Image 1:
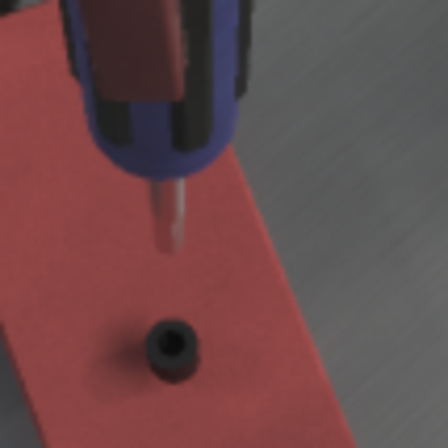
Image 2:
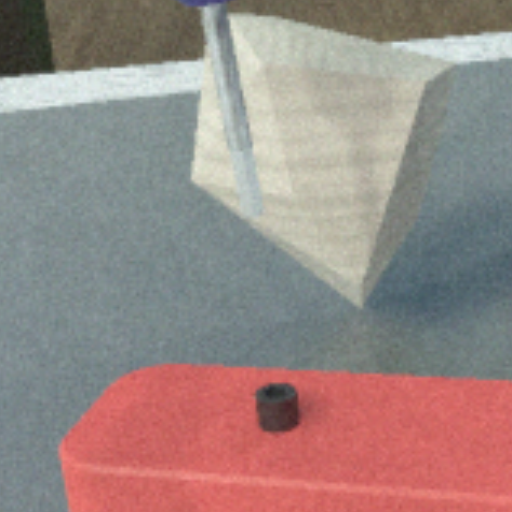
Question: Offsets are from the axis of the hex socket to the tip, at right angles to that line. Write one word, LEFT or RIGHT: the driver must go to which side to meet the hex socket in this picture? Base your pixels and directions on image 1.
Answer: LEFT

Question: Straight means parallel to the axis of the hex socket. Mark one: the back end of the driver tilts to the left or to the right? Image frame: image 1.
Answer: right

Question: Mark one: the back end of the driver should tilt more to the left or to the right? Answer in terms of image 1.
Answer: left

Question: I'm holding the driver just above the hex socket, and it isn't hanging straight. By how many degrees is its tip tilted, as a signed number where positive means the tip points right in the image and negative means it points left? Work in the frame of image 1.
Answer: -2°

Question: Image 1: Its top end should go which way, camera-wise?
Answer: Away from the camera.
